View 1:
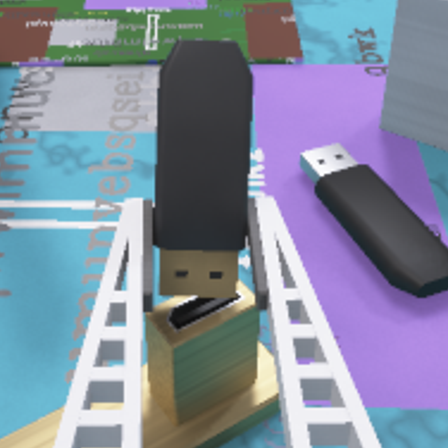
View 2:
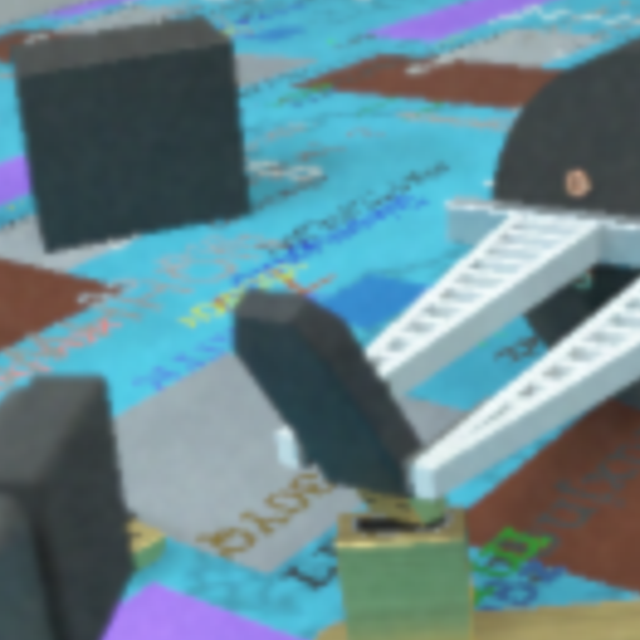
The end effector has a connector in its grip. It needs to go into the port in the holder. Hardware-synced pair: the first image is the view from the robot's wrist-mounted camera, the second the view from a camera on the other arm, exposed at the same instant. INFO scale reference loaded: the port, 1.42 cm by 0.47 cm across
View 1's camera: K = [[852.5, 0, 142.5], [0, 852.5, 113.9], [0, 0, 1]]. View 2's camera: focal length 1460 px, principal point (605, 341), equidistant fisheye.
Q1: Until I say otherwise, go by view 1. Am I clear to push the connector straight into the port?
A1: No. Swing the connector's upper end 2.4° to the left and 28.0° nearer to the camera, pivoting on its lower end. Turn it 31.6° anticlockwise, as seen from its upper end. Move the connector 1 mm to the right. Then push it straight in.
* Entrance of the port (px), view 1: (202, 305)
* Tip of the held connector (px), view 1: (197, 293)
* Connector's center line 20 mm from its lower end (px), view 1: (201, 185)
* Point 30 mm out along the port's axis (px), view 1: (202, 178)
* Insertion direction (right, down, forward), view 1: [0.04, 0.82, 0.57]
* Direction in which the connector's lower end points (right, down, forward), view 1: [-0.03, 0.99, 0.12]
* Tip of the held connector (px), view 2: (404, 507)
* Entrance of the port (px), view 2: (400, 524)
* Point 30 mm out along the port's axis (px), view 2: (381, 341)
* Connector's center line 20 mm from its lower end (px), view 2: (349, 426)
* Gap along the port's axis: 3 mm
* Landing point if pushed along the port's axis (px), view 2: (406, 525)
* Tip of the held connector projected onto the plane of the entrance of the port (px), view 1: (197, 305)
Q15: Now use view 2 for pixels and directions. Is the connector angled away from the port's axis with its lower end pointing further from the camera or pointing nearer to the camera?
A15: Further
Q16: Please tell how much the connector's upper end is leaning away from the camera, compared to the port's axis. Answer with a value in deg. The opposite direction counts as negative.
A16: -21.2
